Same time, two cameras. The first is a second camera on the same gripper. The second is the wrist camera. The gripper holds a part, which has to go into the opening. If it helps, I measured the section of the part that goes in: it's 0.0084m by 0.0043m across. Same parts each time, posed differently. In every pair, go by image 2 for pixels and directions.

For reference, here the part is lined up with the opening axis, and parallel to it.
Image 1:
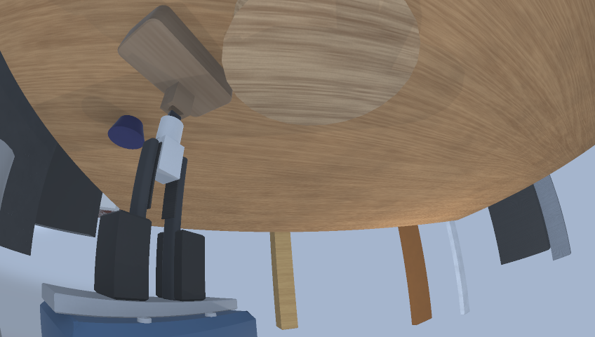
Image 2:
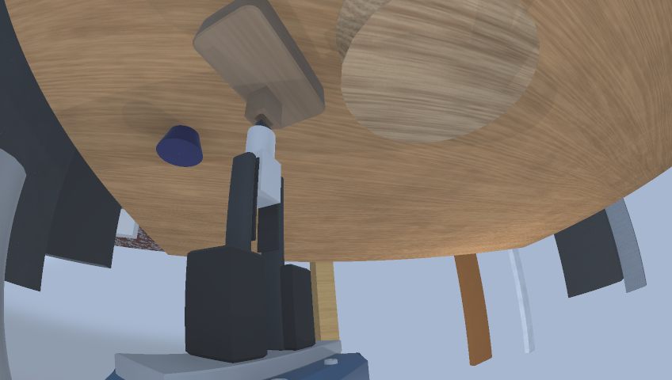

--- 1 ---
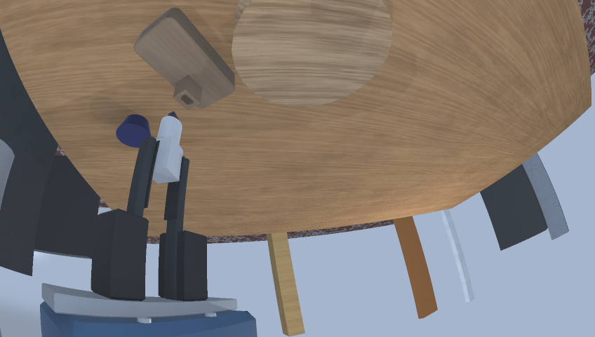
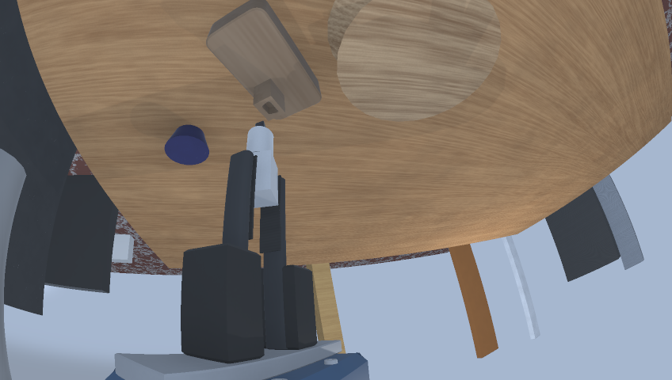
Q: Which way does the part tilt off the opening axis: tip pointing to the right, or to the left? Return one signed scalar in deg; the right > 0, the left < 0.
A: 3
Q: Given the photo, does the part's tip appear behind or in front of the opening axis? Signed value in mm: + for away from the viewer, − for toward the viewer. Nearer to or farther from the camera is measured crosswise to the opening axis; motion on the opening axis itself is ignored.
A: -6.7
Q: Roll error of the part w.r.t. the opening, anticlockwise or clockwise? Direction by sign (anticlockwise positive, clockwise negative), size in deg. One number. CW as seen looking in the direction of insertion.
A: -21
